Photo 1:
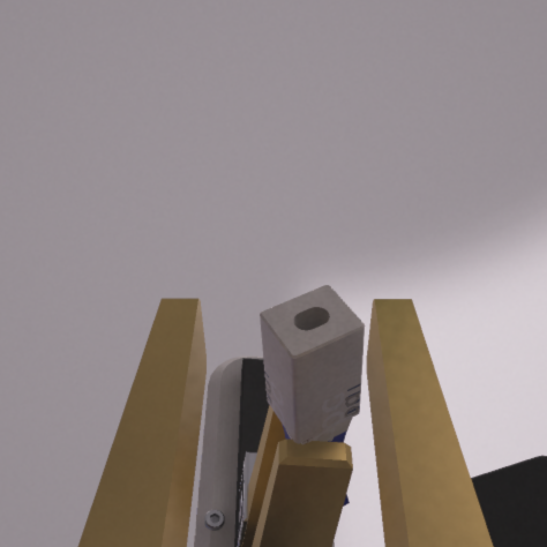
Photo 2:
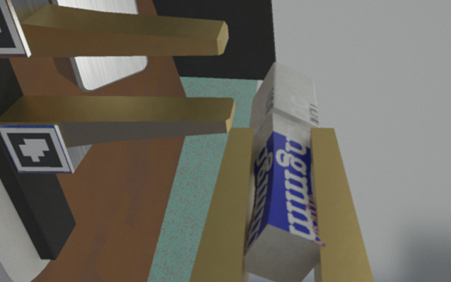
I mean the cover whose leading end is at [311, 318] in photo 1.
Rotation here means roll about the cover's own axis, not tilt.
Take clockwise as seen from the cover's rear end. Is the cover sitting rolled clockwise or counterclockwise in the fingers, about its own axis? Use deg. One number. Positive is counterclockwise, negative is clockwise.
-28.2

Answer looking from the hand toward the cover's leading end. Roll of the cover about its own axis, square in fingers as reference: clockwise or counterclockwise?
clockwise

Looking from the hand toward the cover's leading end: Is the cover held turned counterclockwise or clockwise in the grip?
clockwise

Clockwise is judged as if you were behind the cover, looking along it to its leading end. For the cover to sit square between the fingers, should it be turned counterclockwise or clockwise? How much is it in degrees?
counterclockwise, 28.2 deg
